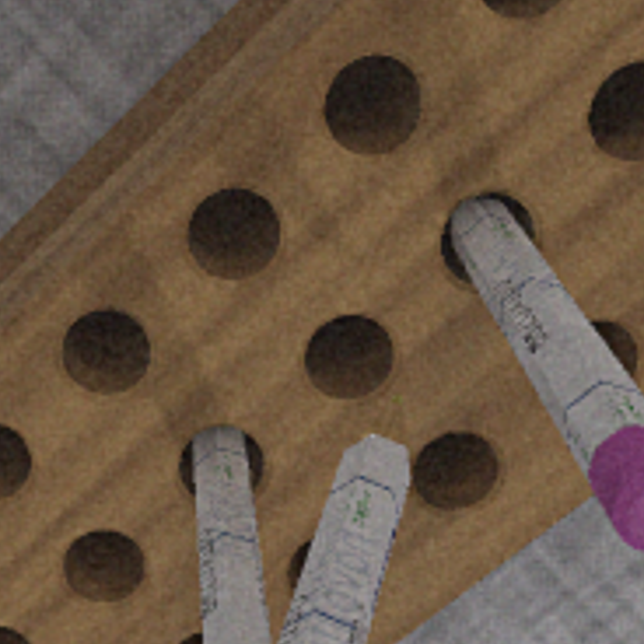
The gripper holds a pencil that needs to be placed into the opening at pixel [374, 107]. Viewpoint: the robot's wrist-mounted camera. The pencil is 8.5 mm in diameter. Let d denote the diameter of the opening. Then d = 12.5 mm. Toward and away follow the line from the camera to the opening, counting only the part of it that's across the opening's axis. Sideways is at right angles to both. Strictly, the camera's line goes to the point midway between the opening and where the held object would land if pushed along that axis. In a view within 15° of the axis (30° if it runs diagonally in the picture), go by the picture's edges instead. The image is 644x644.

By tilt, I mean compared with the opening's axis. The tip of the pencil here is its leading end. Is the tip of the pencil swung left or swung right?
It's swung right.
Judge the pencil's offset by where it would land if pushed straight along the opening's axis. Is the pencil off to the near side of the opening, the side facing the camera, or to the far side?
far
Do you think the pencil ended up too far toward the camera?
No
